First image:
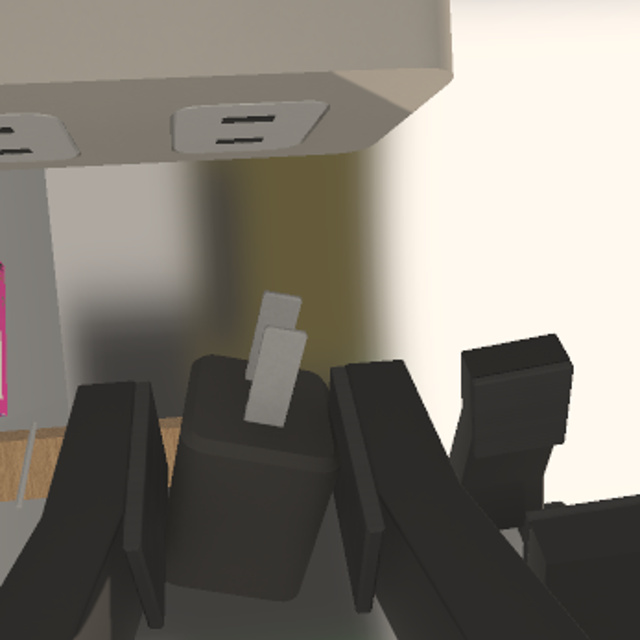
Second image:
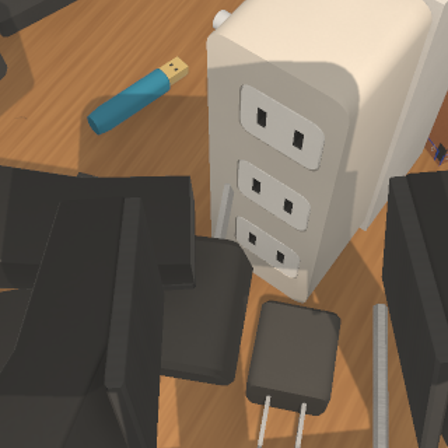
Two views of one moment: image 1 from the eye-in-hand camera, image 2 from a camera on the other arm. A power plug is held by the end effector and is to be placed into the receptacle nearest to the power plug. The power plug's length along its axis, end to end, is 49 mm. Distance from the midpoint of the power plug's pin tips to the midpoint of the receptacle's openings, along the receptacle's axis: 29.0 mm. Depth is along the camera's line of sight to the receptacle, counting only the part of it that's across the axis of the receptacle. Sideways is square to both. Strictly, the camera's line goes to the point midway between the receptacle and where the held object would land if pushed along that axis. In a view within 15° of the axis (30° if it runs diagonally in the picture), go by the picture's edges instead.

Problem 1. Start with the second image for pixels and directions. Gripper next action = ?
Swing the power plug's back end 28.5 deg to the left and 2.7 deg nearer to the camera, pivoting on its tip. Roll it 5.4 deg clockwise, as seen from its back end. Move the power plug 5 mm to the right and 3 mm further from the camera. Then guide it straight in.

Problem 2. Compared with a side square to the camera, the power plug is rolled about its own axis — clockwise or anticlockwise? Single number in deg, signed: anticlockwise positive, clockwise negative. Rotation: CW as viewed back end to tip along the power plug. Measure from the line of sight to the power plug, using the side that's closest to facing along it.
15.0
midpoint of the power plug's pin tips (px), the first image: [284, 310]
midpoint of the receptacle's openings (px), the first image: [243, 130]
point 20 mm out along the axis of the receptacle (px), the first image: [252, 256]
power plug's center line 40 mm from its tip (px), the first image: [237, 503]
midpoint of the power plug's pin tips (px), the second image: [206, 184]
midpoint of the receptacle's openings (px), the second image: [279, 128]
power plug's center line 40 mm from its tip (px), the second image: [175, 336]
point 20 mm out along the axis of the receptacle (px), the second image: [238, 176]
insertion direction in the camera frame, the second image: [0.58, -0.67, 0.46]
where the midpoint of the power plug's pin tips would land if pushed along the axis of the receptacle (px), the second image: [269, 113]
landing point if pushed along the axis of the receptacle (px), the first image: [273, 122]

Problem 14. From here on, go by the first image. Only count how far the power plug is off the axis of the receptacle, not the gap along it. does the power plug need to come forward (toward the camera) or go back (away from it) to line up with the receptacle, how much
back, 3 mm

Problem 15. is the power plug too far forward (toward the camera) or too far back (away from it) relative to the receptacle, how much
too far forward, 3 mm
